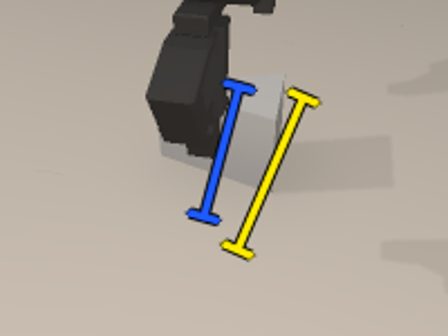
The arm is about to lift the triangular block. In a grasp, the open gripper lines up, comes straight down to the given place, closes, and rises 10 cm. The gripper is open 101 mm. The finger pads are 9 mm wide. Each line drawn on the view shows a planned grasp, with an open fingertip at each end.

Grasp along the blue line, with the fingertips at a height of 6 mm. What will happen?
It's held firmly, and lifts cleanly.
